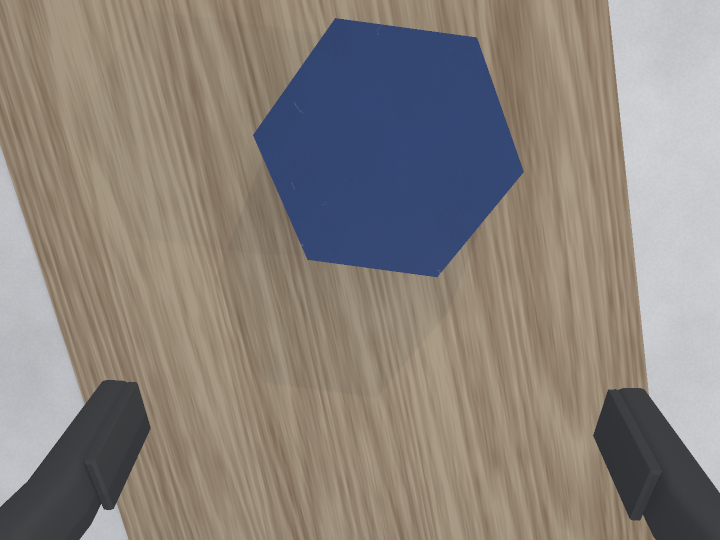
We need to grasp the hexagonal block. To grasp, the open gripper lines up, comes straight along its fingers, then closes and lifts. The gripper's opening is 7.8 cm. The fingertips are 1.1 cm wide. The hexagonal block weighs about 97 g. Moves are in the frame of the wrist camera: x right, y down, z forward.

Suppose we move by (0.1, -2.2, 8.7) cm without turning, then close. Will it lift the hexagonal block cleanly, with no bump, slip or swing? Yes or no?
No

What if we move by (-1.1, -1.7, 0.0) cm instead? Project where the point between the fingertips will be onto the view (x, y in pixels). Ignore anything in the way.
(303, 307)

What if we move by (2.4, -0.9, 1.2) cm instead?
(491, 344)

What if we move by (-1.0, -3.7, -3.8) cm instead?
(276, 137)

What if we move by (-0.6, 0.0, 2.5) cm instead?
(342, 379)
